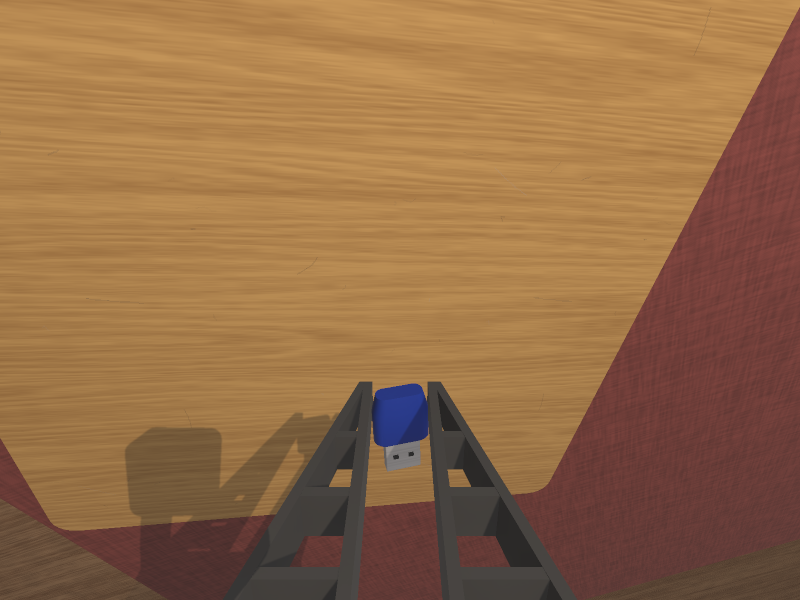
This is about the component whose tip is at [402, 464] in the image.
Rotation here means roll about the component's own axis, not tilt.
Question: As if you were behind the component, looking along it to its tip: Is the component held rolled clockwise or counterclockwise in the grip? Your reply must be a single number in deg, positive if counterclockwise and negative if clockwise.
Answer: 13.9

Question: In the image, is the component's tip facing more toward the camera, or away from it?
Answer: Away

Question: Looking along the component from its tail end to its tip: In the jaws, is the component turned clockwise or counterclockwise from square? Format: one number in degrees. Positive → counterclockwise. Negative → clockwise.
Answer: 13.9

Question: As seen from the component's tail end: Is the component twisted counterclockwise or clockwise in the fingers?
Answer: Counterclockwise

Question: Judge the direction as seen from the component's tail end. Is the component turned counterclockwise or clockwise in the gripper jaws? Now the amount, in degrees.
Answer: Counterclockwise, 13.9 degrees
